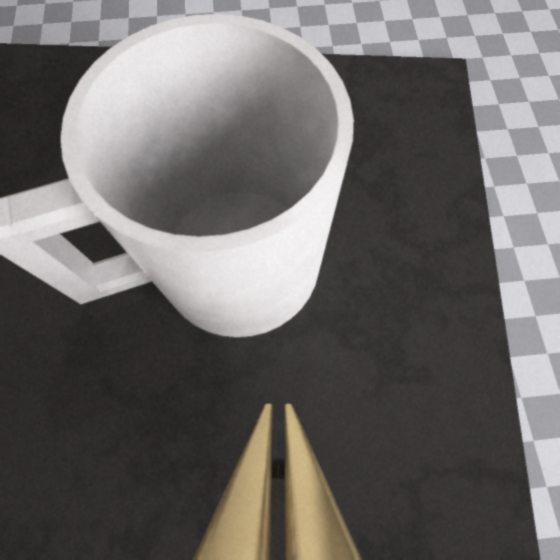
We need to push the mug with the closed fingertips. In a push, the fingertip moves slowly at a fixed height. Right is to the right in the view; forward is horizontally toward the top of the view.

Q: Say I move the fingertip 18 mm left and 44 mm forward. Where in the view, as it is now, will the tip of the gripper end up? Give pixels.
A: [233, 294]

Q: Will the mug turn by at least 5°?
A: No.

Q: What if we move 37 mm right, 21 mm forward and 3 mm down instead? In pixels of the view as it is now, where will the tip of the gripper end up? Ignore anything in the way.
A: [375, 354]
